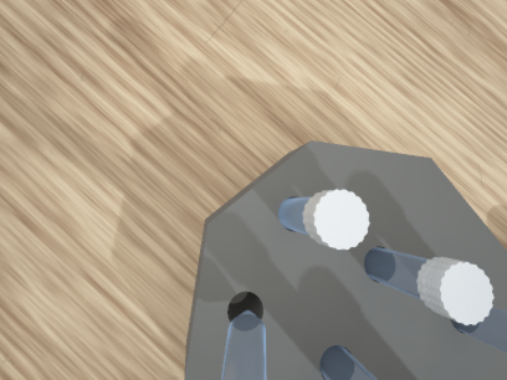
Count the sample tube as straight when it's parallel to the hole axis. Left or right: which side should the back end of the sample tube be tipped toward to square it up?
Right
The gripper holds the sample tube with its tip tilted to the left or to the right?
The tip is tilted to the right.
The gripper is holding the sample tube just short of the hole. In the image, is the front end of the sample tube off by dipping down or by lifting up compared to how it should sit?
up
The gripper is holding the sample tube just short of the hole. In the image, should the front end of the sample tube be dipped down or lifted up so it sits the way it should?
down
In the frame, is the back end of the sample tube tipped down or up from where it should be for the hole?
down
